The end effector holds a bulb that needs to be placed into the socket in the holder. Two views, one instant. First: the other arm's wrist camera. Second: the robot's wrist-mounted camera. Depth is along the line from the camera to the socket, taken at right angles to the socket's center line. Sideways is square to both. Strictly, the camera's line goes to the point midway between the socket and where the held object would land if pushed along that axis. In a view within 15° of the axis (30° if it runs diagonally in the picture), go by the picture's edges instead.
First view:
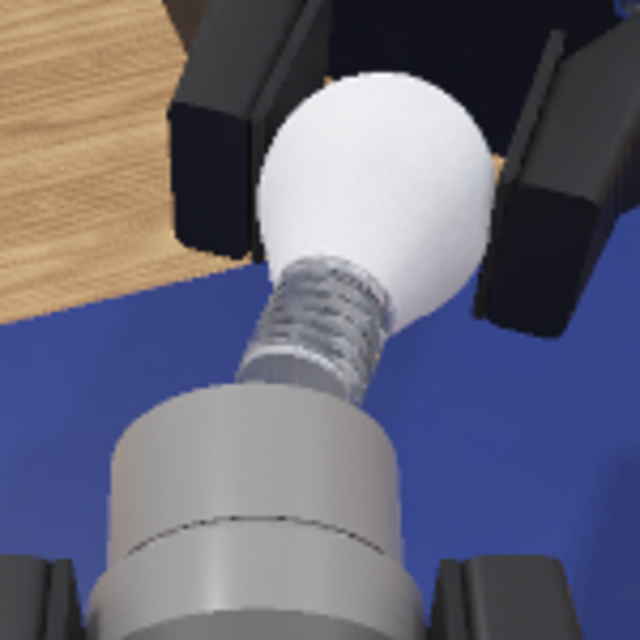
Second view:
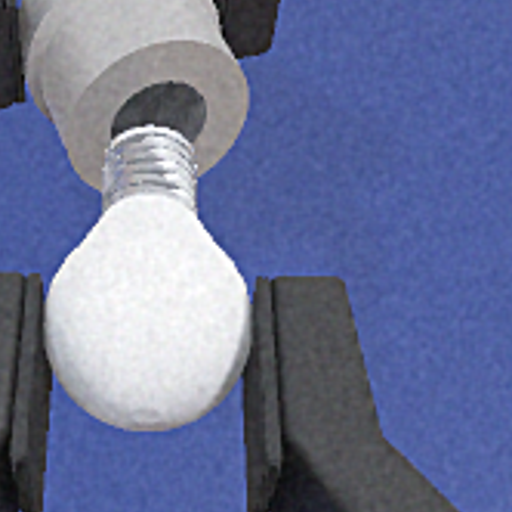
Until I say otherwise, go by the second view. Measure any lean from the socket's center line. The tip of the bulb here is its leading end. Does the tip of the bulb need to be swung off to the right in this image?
No.
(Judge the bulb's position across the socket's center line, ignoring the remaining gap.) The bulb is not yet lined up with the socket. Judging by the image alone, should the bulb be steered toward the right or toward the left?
Toward the right
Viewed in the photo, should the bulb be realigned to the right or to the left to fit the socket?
Right
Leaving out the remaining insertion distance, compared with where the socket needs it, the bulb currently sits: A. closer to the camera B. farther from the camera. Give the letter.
A
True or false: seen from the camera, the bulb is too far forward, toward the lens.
True
